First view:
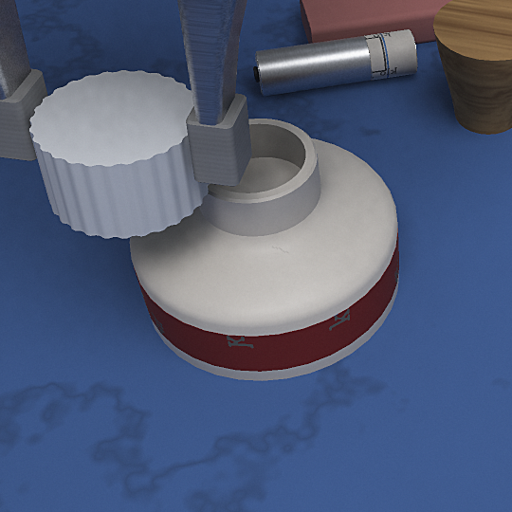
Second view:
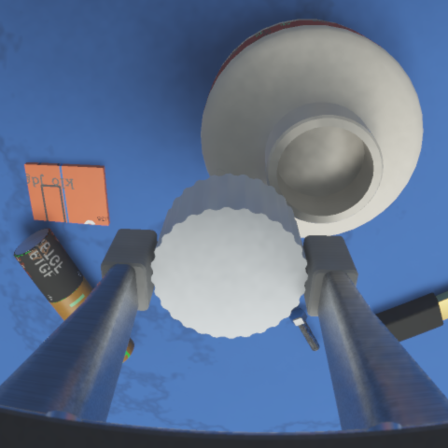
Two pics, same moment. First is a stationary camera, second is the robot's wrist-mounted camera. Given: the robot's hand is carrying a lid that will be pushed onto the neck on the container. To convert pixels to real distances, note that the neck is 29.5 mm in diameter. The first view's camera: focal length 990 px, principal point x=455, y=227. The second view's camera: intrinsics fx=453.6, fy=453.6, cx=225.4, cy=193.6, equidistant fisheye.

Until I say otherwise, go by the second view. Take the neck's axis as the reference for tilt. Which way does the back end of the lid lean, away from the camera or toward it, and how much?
Toward the camera, 4 degrees.

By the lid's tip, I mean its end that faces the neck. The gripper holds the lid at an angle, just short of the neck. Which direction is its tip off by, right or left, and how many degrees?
Left, 2 degrees

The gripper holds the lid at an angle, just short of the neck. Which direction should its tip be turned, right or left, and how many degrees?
Right, 2 degrees

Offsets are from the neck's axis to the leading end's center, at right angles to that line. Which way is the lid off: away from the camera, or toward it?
away

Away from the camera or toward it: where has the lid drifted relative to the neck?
Away from it

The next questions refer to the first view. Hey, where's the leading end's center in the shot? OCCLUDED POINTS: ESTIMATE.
x=131, y=186

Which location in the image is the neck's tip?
x=253, y=157

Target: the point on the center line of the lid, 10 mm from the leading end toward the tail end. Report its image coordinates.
x=123, y=150

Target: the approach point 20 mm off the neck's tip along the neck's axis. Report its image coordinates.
x=242, y=89

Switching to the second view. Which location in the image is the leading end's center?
x=230, y=236

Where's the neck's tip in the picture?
x=325, y=173

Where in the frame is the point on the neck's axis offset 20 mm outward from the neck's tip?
x=339, y=214

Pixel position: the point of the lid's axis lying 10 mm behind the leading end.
x=229, y=257

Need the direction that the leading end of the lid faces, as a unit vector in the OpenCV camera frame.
[0.03, -0.39, 0.92]

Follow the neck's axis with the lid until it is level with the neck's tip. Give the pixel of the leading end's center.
x=231, y=229

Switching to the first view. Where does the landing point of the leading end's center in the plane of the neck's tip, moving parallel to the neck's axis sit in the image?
x=134, y=198

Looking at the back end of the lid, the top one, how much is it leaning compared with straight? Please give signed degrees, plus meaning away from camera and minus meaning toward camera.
+3°

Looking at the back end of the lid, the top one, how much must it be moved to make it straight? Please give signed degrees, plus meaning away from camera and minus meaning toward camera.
-3°
